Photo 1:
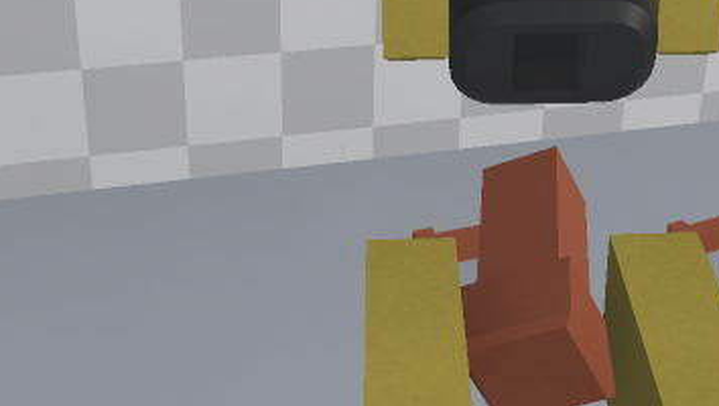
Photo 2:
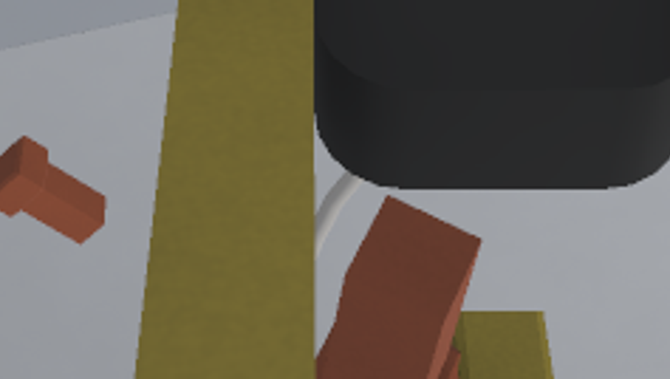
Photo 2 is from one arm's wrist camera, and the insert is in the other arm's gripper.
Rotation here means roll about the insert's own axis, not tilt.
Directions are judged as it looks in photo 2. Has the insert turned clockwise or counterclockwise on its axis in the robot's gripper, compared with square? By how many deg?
26° clockwise

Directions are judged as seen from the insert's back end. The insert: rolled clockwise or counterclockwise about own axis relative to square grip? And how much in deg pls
26° counterclockwise

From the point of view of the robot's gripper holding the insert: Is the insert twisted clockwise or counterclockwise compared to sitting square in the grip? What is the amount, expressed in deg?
26° counterclockwise

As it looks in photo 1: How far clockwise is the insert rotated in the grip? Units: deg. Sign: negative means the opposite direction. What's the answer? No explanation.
-26
